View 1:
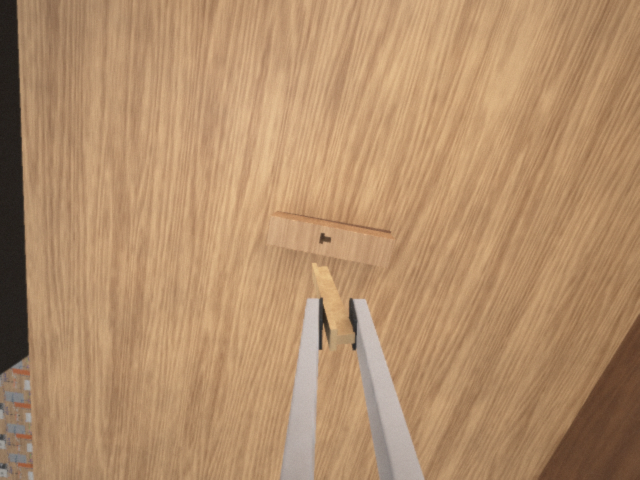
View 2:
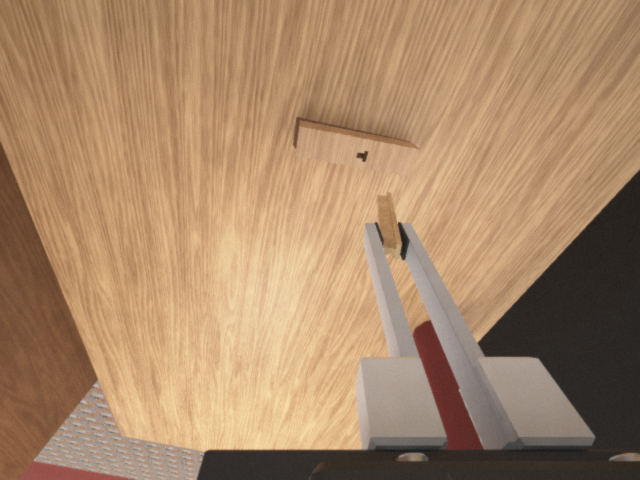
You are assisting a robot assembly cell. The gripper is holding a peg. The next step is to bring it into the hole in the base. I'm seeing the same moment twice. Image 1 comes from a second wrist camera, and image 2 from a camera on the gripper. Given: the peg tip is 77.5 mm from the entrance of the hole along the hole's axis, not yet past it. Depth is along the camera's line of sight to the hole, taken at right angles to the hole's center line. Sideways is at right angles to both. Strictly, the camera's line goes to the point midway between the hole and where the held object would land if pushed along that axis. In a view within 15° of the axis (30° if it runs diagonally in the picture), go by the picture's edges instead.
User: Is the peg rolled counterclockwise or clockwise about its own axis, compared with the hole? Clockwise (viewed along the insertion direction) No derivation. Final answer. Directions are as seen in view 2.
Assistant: Counterclockwise
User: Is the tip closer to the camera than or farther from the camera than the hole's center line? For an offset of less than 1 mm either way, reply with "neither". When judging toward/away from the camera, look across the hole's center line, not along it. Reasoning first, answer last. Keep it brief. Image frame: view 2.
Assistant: View 2: tip at [383, 198], hole at [361, 155]
View 1: tip at [319, 269], hole at [325, 239]
Let g be the gap along the axis, d the offset away from view 2's camera, and s the offset to the right in view 2
s ≈ -1.2 mm
In view 2 it looks 28.1 mm out along the axis: 0.33 g + 0.94 d + 0.01 s = 28.1
In view 1 it looks 16.2 mm out along the axis: 0.24 g - 0.74 d + 0.62 s = 16.2
Solving: g = 78.2 mm, d = 2.5 mm
Answer: Farther
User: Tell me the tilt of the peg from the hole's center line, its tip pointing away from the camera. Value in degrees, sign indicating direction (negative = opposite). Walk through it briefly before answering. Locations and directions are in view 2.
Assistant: Tip at [383, 198]
50 mm back along its center line: [389, 242]
If it were straight, that would be at [409, 245]
The difference has a component of 10.4 px closer to the camera
At about 1.75 px/mm, that's 10.4 / 1.75 = 5.9 mm
Its tail end leans asin(5.9 / 50) = 7° that way, so its tip points farther from the camera
Answer: 7
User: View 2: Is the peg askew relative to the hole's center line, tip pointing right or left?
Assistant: Right
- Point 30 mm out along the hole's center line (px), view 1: [323, 249]
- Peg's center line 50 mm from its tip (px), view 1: [338, 325]
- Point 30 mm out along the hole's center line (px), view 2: [368, 167]
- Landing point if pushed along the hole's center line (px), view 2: [362, 159]
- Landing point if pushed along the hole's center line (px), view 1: [324, 235]
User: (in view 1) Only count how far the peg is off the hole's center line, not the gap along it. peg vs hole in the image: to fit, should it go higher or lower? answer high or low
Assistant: low
